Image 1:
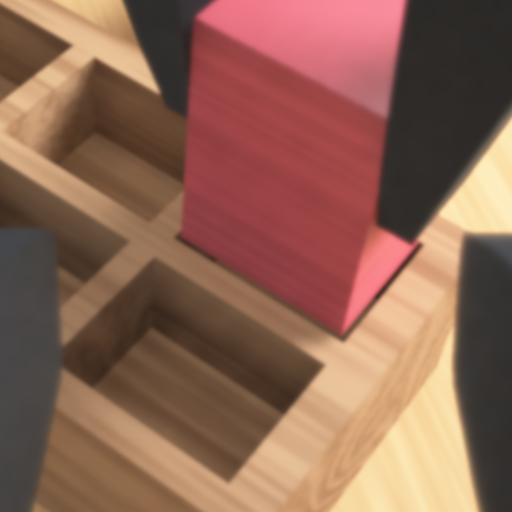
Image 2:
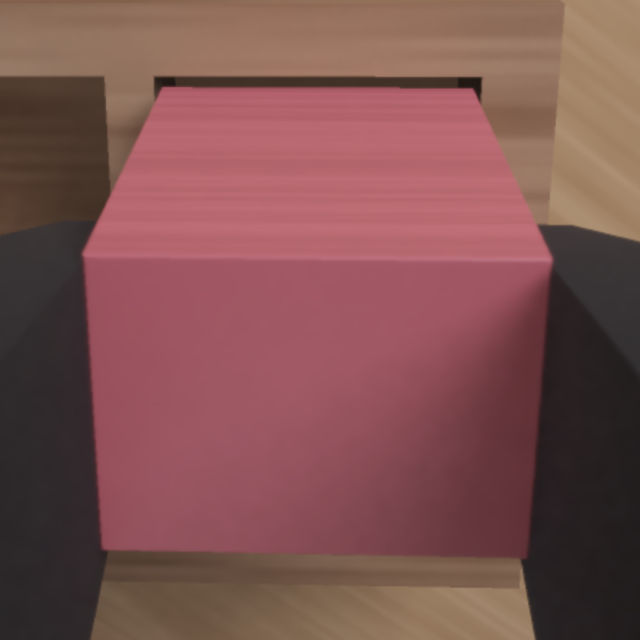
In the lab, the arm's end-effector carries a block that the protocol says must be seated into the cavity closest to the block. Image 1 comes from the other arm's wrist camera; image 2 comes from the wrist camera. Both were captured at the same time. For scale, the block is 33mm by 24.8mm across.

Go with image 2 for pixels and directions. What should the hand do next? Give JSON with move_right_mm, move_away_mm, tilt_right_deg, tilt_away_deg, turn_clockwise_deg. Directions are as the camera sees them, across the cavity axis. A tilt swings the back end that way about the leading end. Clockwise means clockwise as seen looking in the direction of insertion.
{"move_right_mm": 0.0, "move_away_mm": -0.2, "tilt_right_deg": 0, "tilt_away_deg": 0, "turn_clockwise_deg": 0}
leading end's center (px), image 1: (299, 240)
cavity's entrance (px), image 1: (299, 241)
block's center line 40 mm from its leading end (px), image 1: (331, 68)
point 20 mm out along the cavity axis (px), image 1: (315, 162)
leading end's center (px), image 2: (315, 197)
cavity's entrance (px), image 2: (316, 195)
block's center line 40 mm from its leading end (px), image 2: (314, 361)
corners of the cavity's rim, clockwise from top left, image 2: (153, 76), (482, 76), (469, 307), (162, 305)
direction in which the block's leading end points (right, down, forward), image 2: [0.04, -0.35, 0.94]
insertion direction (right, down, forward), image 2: [0.04, -0.35, 0.94]
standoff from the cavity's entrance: 0 mm
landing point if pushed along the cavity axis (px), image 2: (315, 196)
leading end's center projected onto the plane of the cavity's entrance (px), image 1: (299, 241)
